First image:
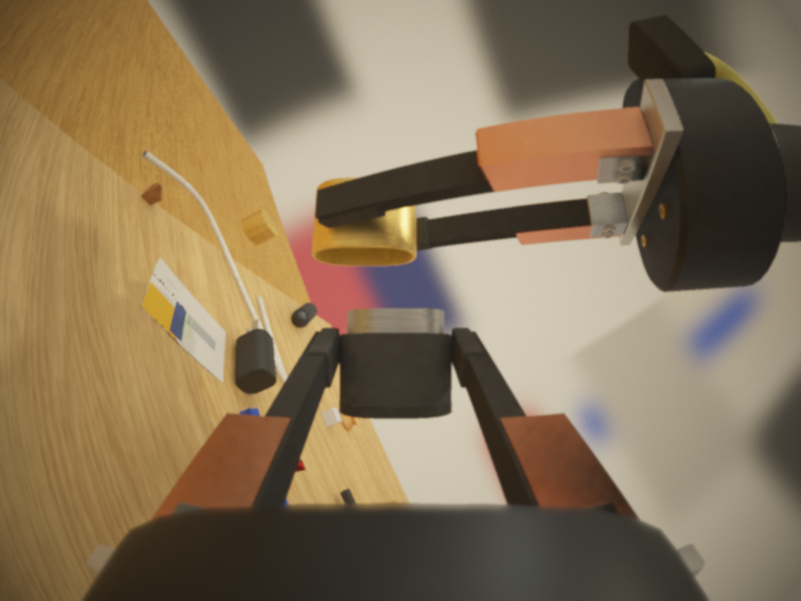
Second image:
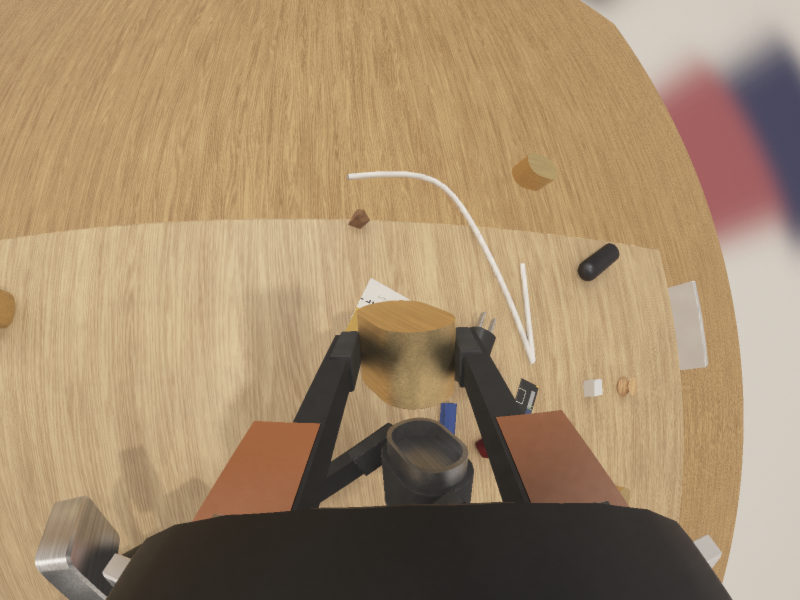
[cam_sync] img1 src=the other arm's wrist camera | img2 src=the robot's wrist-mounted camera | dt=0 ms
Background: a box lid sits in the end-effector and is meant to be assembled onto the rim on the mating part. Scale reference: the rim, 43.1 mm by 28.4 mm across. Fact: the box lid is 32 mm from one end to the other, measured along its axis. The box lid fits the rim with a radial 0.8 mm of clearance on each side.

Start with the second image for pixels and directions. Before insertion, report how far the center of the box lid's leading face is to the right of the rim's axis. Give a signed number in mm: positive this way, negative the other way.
-8
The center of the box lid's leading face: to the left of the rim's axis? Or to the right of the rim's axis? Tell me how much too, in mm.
Left, 8 mm
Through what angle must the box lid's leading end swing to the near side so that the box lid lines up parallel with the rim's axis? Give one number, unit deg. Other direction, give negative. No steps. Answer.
0
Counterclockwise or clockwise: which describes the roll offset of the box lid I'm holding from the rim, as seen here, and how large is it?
Counterclockwise, 2°.
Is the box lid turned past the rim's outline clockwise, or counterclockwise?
counterclockwise
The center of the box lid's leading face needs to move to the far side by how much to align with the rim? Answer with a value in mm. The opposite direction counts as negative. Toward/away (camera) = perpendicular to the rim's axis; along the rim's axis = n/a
-12
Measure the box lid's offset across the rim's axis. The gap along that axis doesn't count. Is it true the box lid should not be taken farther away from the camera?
Yes
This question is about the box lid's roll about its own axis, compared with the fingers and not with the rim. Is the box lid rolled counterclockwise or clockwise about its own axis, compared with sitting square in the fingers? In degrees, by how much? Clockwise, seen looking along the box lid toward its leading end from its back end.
Counterclockwise, 29°
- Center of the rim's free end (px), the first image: (395, 312)
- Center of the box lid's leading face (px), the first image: (364, 257)
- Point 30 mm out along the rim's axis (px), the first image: (395, 247)
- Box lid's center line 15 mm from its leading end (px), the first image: (364, 226)
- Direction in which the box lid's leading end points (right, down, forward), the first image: [0.00, 0.99, -0.13]
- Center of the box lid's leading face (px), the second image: (406, 382)
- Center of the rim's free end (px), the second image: (426, 442)
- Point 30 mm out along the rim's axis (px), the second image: (425, 384)
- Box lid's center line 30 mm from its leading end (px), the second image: (404, 319)
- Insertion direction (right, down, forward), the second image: [0.04, 0.96, 0.26]
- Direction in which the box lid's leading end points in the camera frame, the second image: [0.04, 0.96, 0.26]
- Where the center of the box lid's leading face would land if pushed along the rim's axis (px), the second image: (407, 428)
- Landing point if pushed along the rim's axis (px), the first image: (363, 311)
